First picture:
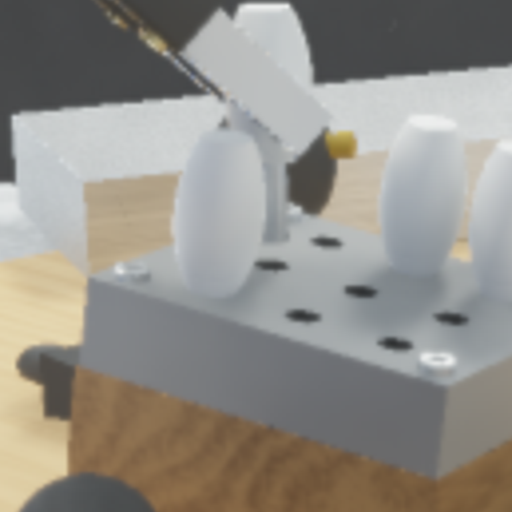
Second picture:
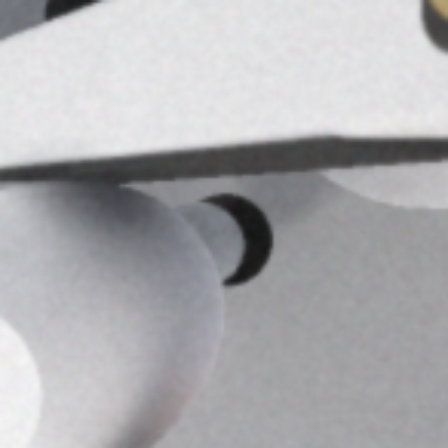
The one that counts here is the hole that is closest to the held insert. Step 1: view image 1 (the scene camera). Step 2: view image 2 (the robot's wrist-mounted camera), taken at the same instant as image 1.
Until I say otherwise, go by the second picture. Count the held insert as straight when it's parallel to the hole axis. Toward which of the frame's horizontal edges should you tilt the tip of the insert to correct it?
Toward the bottom edge
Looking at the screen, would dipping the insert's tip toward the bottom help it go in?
Yes
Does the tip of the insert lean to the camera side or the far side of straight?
It leans to the far side, by 4°.
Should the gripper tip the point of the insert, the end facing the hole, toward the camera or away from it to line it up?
Toward the camera
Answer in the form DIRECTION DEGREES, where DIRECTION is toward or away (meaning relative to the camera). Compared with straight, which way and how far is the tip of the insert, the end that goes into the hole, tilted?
away 4
